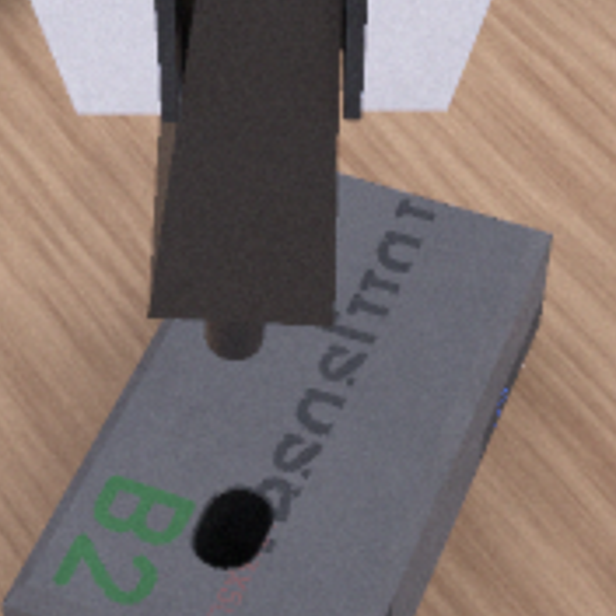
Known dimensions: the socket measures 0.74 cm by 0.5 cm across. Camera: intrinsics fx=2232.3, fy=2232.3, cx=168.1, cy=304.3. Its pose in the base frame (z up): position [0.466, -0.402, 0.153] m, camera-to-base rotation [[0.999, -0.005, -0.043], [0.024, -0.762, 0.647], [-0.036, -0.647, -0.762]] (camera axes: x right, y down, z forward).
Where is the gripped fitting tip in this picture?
(234, 324)
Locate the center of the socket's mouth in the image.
(233, 526)
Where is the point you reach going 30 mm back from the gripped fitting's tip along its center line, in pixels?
(261, 20)
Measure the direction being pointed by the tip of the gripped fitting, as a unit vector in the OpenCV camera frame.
[-0.03, 0.60, 0.80]
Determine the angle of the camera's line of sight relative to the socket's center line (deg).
35°
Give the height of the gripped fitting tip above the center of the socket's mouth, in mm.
20.9 mm
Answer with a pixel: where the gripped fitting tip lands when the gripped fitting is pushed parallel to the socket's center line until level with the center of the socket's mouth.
(238, 500)
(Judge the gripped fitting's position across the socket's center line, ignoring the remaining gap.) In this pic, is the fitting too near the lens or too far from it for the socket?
Too far
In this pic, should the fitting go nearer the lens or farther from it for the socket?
Nearer
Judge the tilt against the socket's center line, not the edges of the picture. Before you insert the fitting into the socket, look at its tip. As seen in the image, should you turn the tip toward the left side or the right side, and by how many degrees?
The right side, 4 degrees
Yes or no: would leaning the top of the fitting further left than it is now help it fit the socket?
yes
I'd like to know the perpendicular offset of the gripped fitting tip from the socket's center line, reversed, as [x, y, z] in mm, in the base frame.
[-0.4, -2.4, 0.0]
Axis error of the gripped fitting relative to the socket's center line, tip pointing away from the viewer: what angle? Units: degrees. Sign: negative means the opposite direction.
4
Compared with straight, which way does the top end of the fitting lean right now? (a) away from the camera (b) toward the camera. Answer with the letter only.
b
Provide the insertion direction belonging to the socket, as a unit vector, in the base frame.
[0.00, 0.00, -1.00]
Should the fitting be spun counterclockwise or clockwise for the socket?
Clockwise
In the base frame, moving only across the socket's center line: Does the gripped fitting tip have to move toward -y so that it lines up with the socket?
Yes
